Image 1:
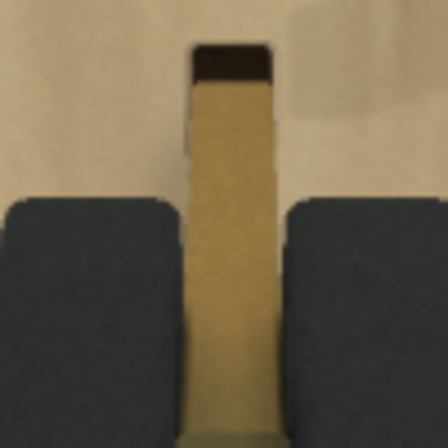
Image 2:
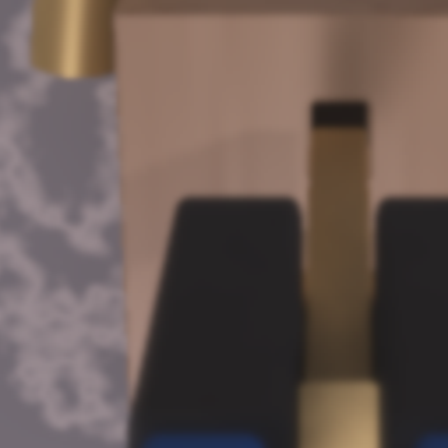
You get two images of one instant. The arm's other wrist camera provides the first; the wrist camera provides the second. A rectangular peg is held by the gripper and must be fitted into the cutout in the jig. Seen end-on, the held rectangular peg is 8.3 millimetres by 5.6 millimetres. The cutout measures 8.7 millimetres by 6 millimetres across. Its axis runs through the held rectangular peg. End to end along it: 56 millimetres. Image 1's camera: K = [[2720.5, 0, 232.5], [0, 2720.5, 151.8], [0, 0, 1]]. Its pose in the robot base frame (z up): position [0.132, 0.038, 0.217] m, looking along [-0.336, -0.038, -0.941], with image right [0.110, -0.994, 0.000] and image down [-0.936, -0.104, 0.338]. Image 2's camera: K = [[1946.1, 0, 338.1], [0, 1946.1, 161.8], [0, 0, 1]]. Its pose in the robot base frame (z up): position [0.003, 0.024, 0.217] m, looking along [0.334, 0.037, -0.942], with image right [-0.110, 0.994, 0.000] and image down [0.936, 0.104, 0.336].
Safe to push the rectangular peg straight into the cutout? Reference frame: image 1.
Yes. It's lined up and straight, so push it straight in.
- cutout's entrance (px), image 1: x=231, y=102
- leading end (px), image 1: x=232, y=138
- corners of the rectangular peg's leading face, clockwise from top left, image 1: x=192, y=82, x=273, y=82, x=272, y=193, x=193, y=193
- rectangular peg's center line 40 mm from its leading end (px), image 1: x=232, y=372
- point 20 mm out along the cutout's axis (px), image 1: x=231, y=199
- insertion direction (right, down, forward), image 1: [0.00, -0.34, 0.94]
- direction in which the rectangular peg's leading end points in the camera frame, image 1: [0.00, -0.34, 0.94]
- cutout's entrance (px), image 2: x=339, y=141
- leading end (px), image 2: x=338, y=167
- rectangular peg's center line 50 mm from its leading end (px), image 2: x=338, y=395
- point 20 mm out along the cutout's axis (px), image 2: x=339, y=211
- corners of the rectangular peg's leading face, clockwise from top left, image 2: x=310, y=128, x=367, y=128, x=366, y=206, x=310, y=206
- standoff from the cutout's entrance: 7.9 mm
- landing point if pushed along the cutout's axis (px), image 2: x=338, y=141
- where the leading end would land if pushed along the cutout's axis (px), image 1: x=232, y=102
